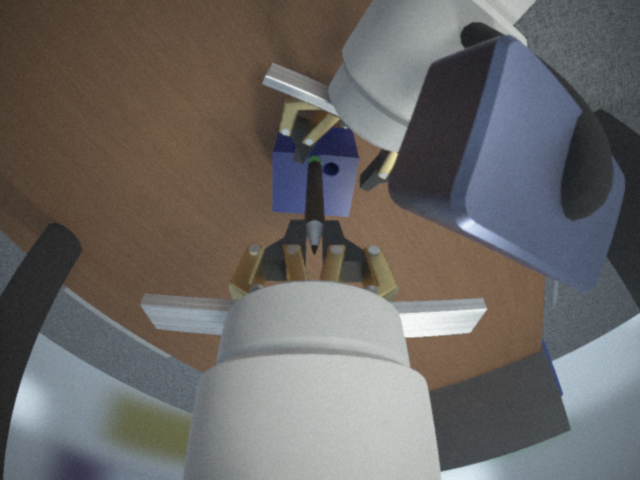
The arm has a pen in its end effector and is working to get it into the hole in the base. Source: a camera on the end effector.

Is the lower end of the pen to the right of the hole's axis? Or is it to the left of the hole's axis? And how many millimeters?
Left, 11.9 mm

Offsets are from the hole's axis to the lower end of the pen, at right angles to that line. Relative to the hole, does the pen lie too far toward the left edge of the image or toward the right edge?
It lies too far toward the left edge.

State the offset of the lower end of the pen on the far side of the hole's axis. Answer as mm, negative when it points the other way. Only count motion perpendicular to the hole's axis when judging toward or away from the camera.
-9.1

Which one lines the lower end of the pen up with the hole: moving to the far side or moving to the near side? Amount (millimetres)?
Far side, 9.1 mm

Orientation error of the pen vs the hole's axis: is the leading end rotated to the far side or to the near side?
Far side

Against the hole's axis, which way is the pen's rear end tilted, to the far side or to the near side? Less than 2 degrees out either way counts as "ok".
Near side

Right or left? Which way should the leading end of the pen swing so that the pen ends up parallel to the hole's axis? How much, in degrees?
Right, 1 degree
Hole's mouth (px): (330, 169)
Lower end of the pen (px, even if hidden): (314, 161)
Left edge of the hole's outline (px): (323, 169)
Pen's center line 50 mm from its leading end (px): (314, 189)
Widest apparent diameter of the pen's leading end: 11 px
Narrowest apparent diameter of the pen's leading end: 10 px
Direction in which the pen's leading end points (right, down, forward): [-0.01, -0.55, 0.83]
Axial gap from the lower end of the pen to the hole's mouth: 3.9 mm
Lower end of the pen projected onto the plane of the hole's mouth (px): (314, 159)
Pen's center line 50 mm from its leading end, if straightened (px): (314, 201)
